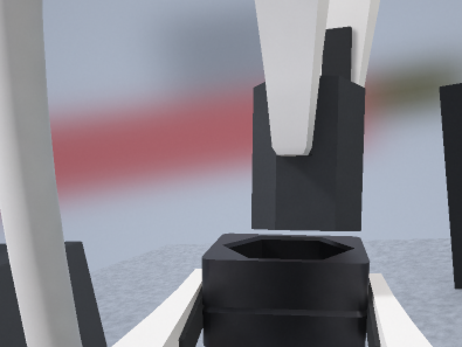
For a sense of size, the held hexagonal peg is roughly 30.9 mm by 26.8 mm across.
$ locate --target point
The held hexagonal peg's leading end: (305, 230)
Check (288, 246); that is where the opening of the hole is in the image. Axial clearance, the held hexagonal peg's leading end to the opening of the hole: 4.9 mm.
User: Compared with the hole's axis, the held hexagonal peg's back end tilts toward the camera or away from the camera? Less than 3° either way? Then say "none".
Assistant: Away

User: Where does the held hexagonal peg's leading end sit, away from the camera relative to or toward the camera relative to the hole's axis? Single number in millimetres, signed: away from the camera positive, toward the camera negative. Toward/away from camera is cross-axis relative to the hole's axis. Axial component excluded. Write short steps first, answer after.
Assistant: Leading end at (305, 230), hole at (288, 246)
Gap along the axis ≈ 4.9 mm
Pushed straight in, it lands at (305, 247)
Its miss has a component of 0.2 px toward the camera
Scale that way ≈ 0.7 px/mm
Offset = 0.2 / 0.7 = 0.3 mm
So: -0.3

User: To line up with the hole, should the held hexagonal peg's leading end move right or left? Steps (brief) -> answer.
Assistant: Leading end at (305, 230), hole at (288, 246)
Gap along the axis ≈ 4.9 mm
Pushed straight in, it lands at (305, 247)
Its miss has a component of 17.2 px right
Scale that way ≈ 3.52 px/mm
Offset = 17.2 / 3.52 = 4.9 mm
So: Left
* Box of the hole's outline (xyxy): [228, 236, 347, 259]
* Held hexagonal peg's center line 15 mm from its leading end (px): (307, 176)
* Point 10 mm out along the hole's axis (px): (288, 211)
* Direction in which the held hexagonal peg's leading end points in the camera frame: [-0.02, 1.00, 0.08]
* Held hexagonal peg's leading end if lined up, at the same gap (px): (288, 229)
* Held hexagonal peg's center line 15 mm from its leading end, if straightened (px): (307, 176)
